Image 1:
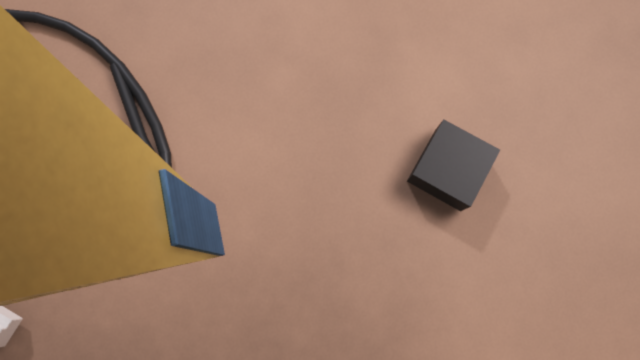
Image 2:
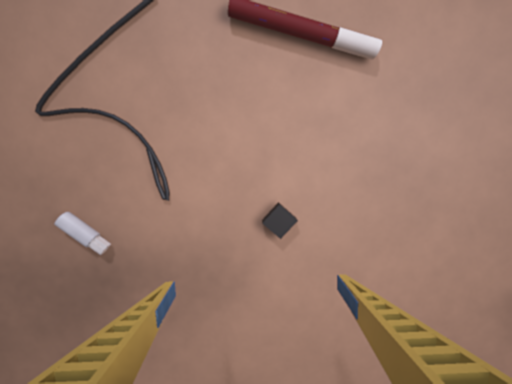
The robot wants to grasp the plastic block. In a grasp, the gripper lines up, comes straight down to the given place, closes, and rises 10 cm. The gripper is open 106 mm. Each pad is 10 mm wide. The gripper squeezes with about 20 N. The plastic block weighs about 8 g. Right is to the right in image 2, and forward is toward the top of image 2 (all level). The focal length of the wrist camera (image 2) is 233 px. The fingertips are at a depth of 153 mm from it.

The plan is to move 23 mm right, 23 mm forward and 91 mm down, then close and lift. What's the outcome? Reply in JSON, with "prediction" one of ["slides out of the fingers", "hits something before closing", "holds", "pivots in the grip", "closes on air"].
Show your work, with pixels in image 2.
Open fingertips: (225, 218) and (328, 214)
Their height above the table: 7 mm
Way in: clear.
The fingers overlap it by 6 mm from their tips.
Width at the pads: 35 mm
Once gripped, the pads press on it about 10° from head-on.
Weight: about 8 g
Center of mass: (279, 220), 4 mm horizontally from the middle of where it's gripped
The pads can hold that.
Answer: {"prediction": "holds"}
